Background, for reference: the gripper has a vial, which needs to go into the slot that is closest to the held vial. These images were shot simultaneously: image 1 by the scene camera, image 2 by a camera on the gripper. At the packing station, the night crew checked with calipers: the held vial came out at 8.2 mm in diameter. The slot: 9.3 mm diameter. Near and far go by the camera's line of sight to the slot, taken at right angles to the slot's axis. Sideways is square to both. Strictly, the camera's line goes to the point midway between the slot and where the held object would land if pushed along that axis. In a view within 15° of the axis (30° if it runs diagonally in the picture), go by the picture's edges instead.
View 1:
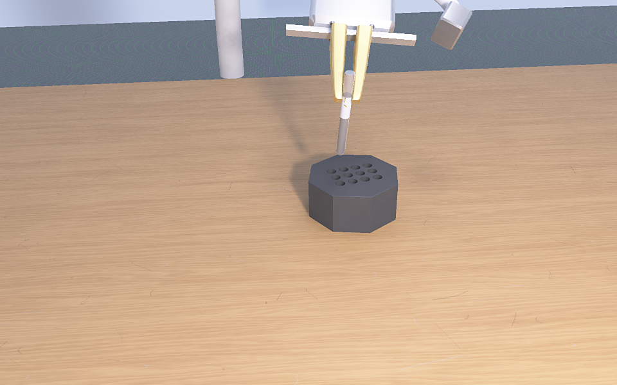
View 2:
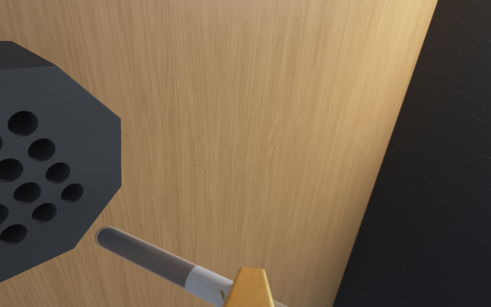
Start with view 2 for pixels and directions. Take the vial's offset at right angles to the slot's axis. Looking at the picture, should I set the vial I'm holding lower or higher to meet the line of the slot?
higher
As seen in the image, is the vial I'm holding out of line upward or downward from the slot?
downward
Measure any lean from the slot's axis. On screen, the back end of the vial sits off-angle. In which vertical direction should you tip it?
Down
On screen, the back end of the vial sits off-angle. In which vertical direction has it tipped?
Up
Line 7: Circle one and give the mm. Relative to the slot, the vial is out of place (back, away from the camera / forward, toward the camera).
Forward, toward the camera, 1.6 mm
